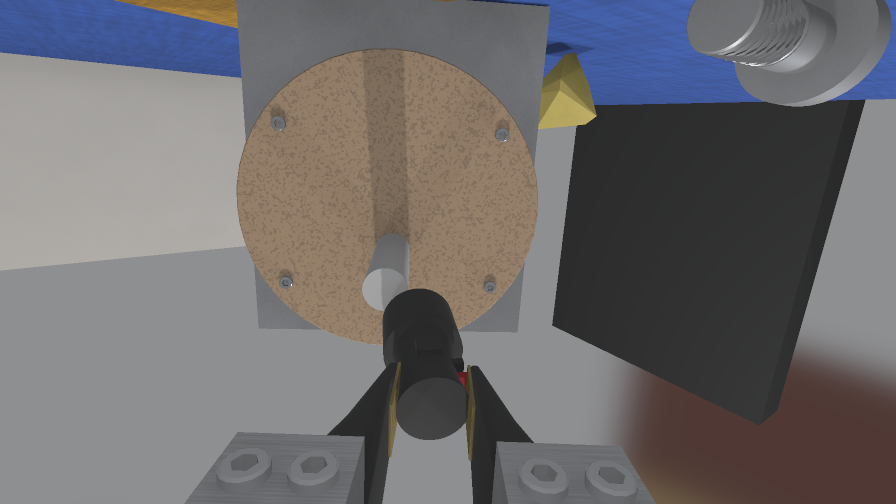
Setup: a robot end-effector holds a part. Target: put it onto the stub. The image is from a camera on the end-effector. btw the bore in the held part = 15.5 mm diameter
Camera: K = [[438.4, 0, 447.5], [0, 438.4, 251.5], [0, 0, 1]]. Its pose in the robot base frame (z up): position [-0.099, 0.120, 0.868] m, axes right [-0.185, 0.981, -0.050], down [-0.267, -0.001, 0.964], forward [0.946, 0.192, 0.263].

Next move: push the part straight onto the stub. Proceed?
No. Swing the part's back end 5° left and 4° towards the camera, pivoting on its leading end. Shift the part 11 mm left and 9 mm towards the camera. Then slide it straight on.
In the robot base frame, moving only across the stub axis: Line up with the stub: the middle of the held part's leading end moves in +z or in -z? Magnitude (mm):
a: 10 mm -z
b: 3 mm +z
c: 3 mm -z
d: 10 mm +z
a
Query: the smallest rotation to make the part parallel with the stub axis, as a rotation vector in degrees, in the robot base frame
[0, -4, 5]
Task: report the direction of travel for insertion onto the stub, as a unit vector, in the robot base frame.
[0.99, 0.11, 0.00]
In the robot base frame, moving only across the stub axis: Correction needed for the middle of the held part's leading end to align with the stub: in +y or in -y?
-y
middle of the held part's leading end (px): (417, 319)
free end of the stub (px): (385, 289)
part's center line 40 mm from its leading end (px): (431, 398)
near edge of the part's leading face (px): (420, 288)
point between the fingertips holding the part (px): (433, 386)
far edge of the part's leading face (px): (414, 350)
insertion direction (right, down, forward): [-0.07, -0.27, 0.96]
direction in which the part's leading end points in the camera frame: [-0.15, -0.33, 0.93]
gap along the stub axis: 2 mm
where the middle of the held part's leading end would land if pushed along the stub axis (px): (417, 317)
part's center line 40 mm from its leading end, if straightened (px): (418, 389)
